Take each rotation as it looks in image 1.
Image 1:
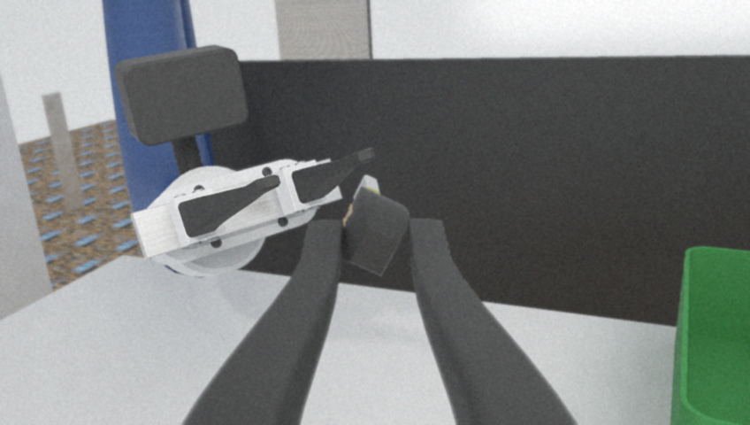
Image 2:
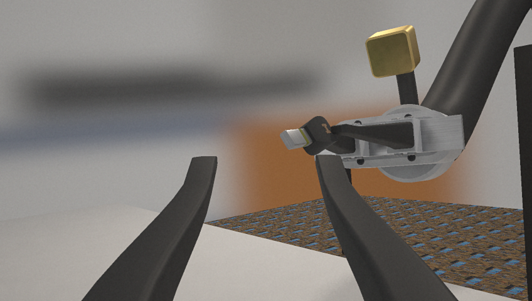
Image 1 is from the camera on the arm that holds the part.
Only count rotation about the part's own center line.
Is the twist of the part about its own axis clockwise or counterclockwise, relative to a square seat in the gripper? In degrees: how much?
27.3° clockwise
